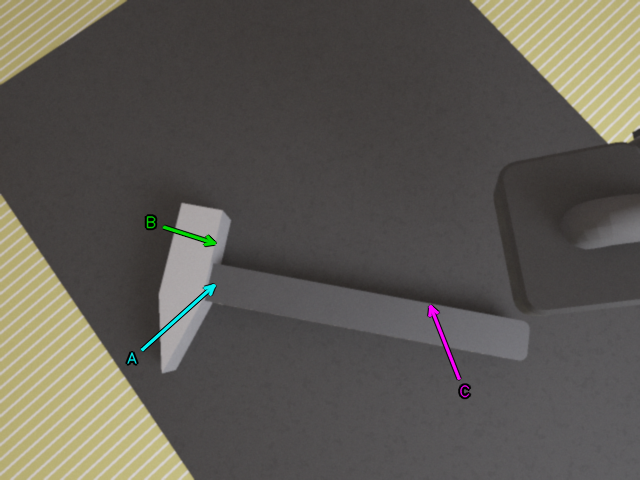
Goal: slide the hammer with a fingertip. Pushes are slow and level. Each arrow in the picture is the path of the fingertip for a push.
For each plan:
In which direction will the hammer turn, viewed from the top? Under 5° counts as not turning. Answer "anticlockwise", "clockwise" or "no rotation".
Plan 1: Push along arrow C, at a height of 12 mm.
anticlockwise
